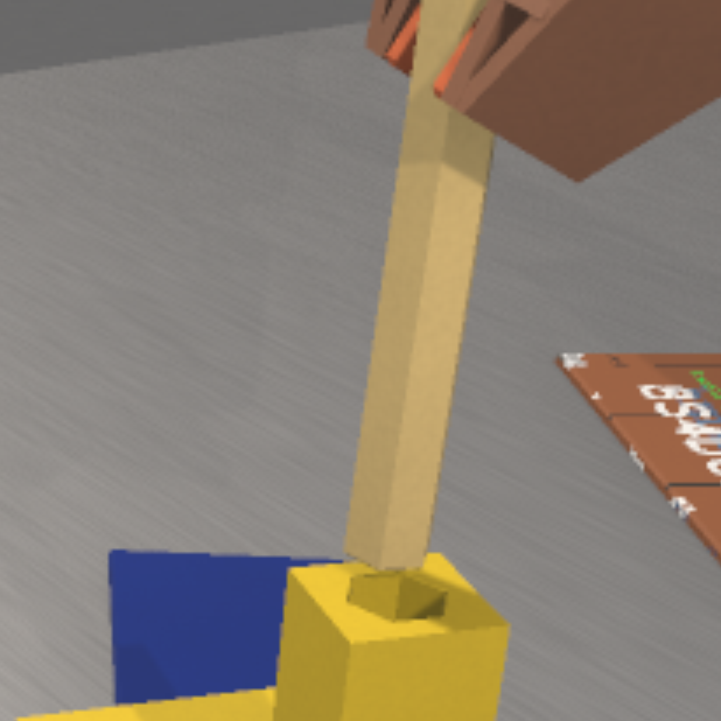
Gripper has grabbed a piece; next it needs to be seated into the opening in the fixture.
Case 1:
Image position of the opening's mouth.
(396, 596)
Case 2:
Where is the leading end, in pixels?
(386, 552)
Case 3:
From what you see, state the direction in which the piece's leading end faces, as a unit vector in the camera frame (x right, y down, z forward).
[-0.05, 0.90, 0.44]
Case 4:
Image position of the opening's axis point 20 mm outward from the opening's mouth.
(425, 377)
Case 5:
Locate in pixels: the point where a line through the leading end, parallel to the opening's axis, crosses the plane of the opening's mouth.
(382, 578)
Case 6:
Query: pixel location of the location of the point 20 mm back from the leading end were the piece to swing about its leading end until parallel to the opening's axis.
(413, 334)
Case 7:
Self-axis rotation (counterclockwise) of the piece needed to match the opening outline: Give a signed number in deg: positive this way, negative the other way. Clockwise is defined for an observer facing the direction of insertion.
4
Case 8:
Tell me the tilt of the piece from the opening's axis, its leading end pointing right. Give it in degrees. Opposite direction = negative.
-1
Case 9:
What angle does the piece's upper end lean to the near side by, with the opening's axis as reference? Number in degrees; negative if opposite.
1
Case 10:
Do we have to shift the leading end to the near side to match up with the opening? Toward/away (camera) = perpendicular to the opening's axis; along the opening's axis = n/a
yes
